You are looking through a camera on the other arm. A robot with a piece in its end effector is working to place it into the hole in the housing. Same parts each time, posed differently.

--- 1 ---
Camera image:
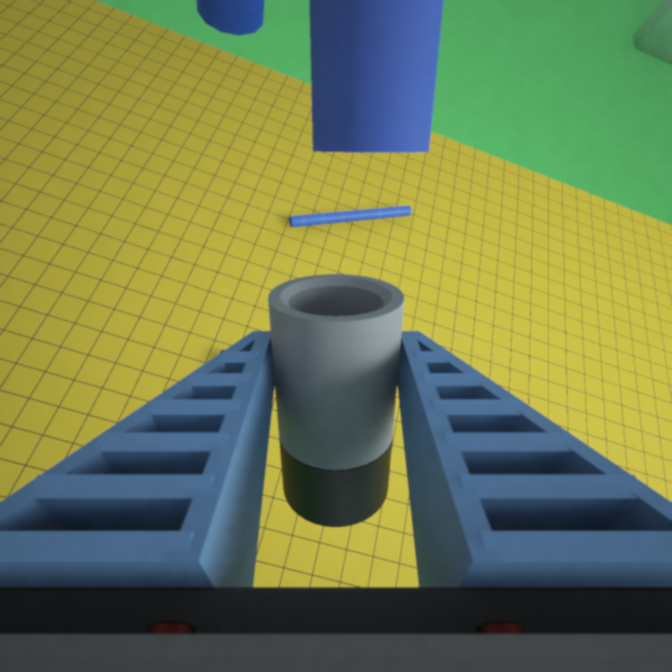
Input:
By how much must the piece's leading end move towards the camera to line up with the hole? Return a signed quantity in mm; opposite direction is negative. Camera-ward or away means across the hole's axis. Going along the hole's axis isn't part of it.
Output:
-3
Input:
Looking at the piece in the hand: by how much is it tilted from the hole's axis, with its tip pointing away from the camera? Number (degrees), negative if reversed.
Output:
0.0

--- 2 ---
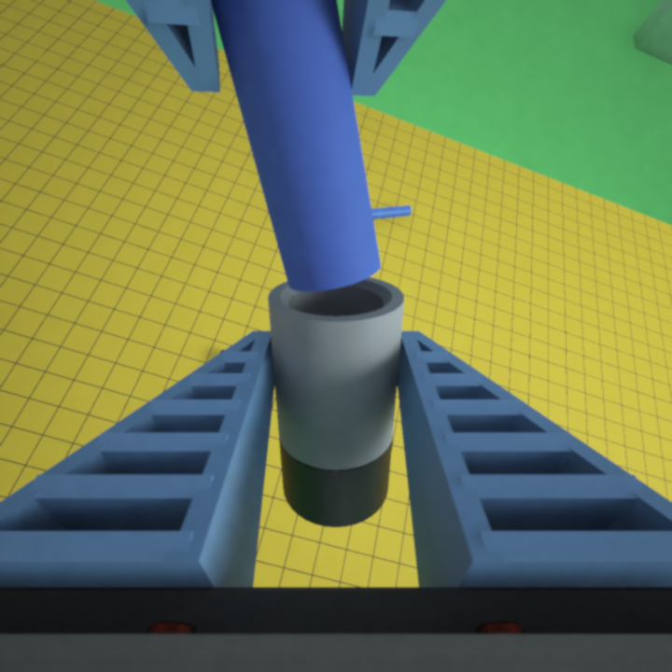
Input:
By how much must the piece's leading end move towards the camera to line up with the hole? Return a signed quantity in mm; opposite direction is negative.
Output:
2
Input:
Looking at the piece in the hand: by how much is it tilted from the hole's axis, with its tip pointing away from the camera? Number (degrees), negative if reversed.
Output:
-1.2

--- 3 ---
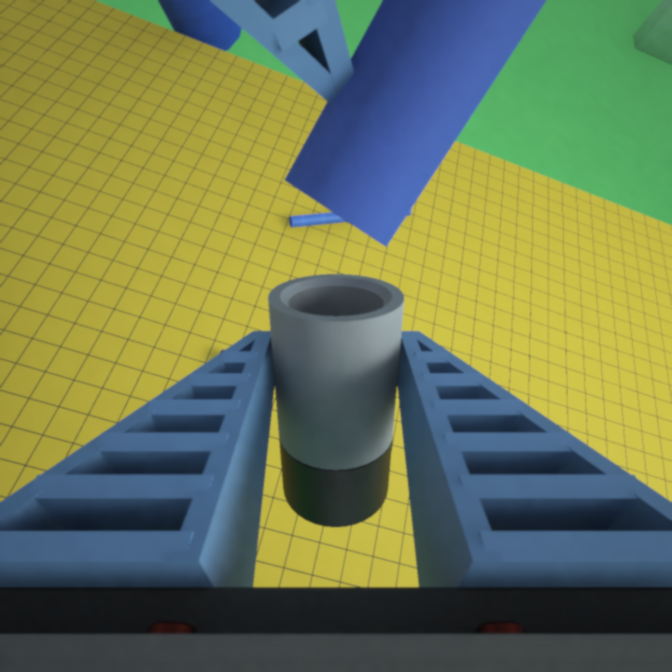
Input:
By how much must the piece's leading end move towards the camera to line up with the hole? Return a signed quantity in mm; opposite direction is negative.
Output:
-11
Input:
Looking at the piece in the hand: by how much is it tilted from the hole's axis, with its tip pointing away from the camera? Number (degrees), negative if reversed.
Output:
-9.2

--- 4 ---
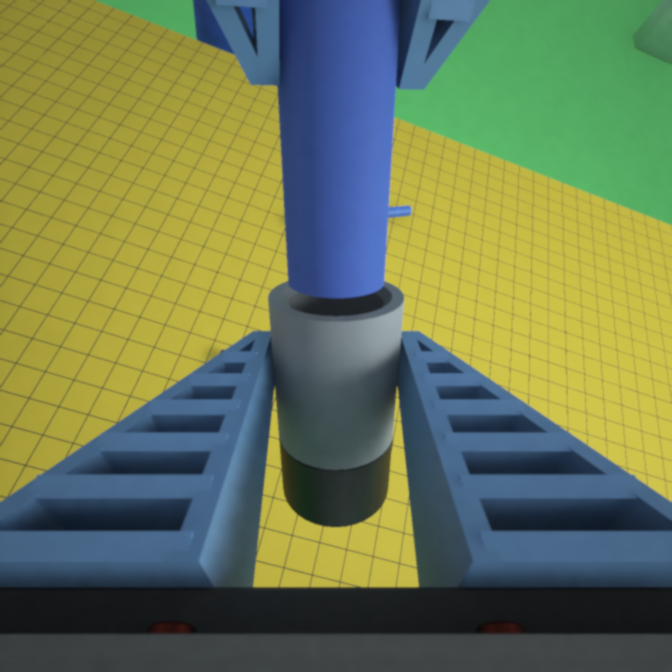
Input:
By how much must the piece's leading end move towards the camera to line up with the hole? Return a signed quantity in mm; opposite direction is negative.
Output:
0
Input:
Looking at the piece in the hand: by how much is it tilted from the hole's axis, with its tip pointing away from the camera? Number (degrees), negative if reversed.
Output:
0.0
